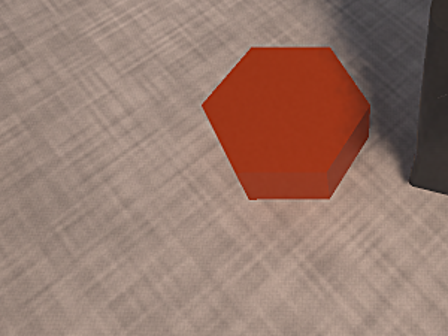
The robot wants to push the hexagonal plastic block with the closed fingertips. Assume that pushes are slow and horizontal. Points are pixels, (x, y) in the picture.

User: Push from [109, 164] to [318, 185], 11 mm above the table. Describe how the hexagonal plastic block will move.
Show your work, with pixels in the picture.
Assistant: In the picture, it goes mostly right.
The center of mass is at [290, 122].
The push's line passes below the center of mass.
Pushing right, below the center of mass, turns it counterclockwise.
Answer: It slides, and turns counterclockwise by about 45° (seen from above).
